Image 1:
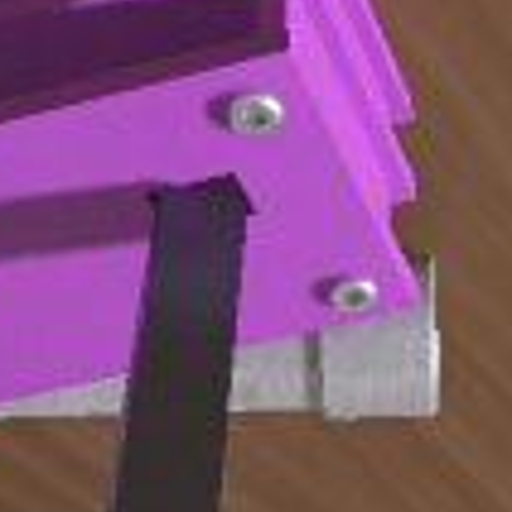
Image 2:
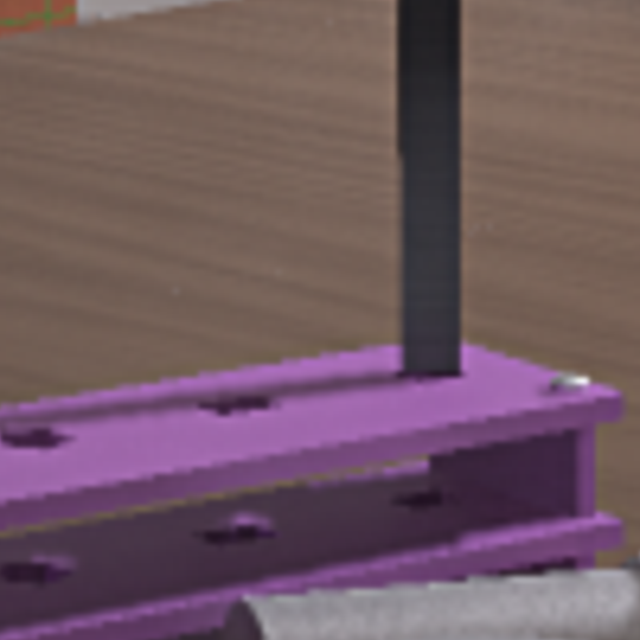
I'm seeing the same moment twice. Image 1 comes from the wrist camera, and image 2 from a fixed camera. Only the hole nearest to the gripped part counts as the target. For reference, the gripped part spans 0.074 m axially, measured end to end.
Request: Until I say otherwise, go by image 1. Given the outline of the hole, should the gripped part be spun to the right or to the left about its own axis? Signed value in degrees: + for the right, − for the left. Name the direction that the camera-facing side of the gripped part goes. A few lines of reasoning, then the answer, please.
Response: Across its tip, its midline runs from (165, 197) to (236, 214)
Matched to the hole, that would run from (168, 214) to (235, 197)
So it's rolled about 38° to the right
Answer: -38
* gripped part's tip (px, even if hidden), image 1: (201, 205)
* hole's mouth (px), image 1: (201, 203)
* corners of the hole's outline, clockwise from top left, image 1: (143, 193), (234, 171), (258, 213), (170, 234)
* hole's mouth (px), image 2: (430, 373)
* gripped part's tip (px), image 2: (430, 371)
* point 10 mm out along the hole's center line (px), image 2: (431, 300)
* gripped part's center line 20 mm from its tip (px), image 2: (429, 225)
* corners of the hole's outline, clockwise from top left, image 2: (388, 373), (442, 364), (471, 374), (417, 382)
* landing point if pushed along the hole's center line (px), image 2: (430, 373)
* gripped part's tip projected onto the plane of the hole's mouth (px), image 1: (201, 203)
